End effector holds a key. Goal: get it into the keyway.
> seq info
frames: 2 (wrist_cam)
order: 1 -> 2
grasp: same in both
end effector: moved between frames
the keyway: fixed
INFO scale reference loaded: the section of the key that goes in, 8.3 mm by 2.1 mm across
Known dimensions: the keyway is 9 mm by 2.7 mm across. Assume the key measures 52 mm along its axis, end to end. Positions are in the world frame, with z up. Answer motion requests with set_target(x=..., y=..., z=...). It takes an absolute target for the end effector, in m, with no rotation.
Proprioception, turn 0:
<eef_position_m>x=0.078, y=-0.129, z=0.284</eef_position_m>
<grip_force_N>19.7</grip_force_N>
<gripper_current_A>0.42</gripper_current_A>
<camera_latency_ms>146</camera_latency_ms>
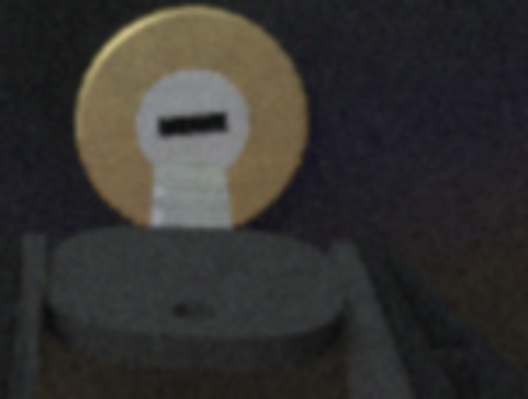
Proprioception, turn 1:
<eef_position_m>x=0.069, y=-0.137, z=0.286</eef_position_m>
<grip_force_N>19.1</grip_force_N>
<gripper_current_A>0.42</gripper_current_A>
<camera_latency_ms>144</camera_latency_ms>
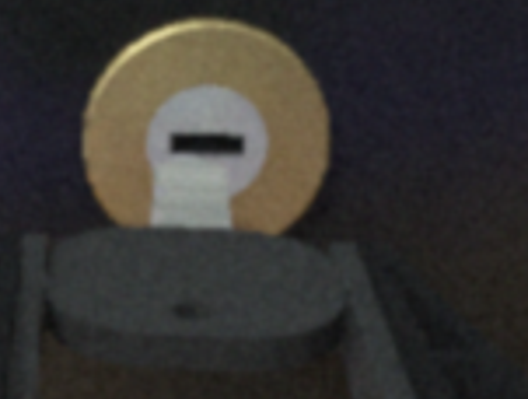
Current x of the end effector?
0.069
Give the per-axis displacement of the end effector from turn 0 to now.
x=-0.009, y=-0.008, z=0.002
